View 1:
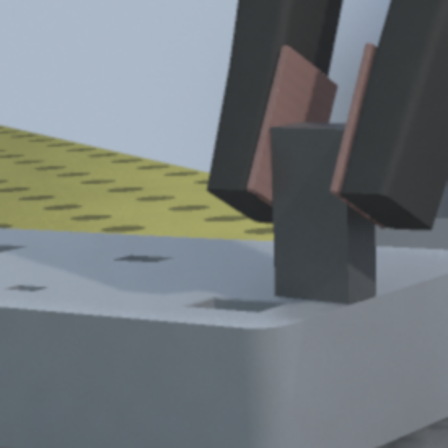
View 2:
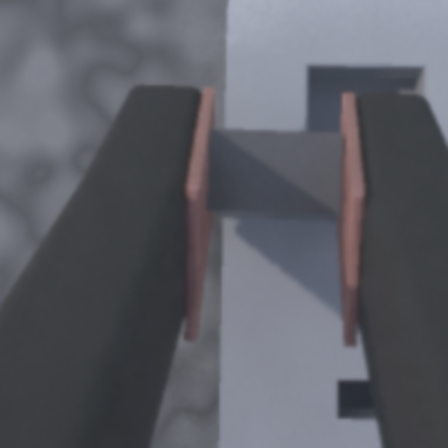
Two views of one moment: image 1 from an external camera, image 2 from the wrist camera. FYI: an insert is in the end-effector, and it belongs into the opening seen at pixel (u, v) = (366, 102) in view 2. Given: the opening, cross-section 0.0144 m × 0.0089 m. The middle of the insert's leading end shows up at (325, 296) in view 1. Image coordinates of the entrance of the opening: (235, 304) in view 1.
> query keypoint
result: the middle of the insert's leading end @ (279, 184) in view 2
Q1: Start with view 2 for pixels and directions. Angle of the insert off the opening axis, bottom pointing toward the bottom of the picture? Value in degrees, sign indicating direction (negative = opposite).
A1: 0

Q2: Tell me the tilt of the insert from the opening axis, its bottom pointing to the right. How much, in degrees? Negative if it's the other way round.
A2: +1

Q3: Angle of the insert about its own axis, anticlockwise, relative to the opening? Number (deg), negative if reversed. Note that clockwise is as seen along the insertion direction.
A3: -1

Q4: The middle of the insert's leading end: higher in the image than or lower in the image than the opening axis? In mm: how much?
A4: 9.9 mm lower
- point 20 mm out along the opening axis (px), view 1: (229, 182)
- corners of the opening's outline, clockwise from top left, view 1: (182, 306), (213, 297), (288, 302), (258, 312)
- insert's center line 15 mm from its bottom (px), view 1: (323, 204)
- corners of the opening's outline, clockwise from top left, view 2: (307, 65), (424, 67), (425, 139), (307, 138)
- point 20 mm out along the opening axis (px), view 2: (378, 83)
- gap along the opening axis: 0.3 mm
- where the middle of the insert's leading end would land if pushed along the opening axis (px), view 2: (279, 184)
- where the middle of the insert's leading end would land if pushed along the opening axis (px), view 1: (325, 298)
